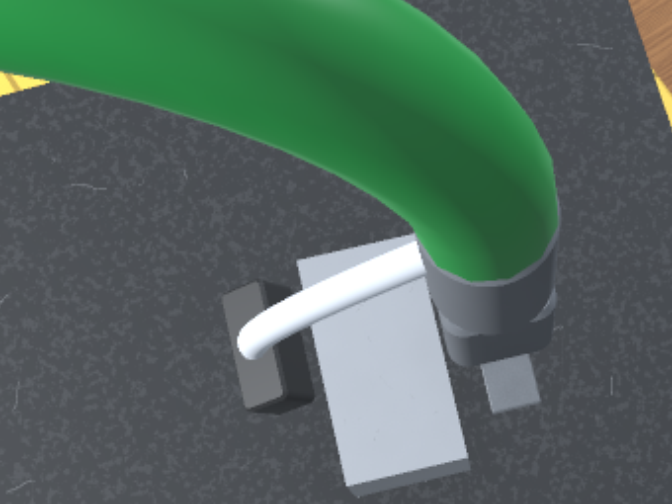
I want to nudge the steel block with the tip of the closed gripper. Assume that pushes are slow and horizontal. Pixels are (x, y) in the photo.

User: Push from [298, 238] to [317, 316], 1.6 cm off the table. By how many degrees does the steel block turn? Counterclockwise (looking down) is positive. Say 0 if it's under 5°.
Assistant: 10
